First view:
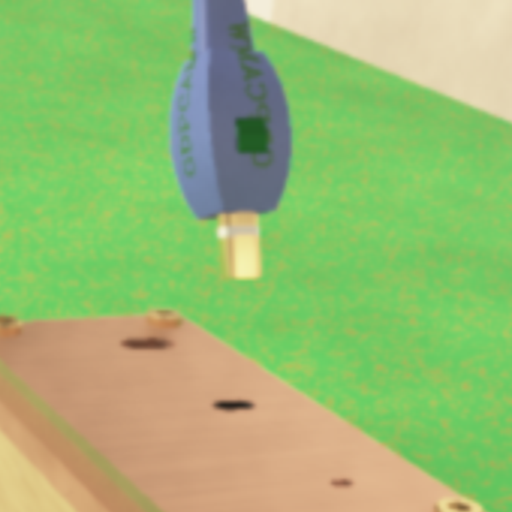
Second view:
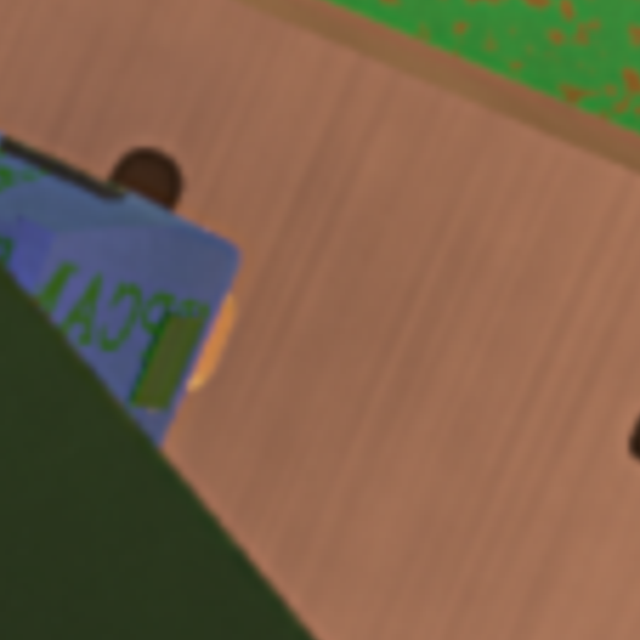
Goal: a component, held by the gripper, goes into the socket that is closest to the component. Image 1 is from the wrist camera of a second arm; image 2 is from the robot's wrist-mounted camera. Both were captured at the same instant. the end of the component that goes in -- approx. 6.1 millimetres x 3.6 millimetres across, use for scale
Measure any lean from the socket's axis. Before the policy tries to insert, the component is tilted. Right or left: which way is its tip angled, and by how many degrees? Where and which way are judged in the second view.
Right, 19 degrees
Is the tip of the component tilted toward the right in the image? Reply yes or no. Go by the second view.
yes
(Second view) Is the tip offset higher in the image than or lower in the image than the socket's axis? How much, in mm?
lower, 6 mm
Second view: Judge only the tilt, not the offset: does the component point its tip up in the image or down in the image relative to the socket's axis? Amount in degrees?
down, 8°
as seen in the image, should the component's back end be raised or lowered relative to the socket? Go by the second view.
it should be lowered.
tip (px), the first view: (241, 278)
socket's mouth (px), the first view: (233, 405)
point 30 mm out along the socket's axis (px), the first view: (253, 208)
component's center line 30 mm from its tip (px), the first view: (224, 64)
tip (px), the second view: (194, 333)
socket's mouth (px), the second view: (138, 202)
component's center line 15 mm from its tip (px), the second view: (84, 310)
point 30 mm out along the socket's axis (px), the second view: (116, 228)
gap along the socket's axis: 21 mm
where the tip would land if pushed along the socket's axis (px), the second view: (200, 302)
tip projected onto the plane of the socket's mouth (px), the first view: (228, 419)
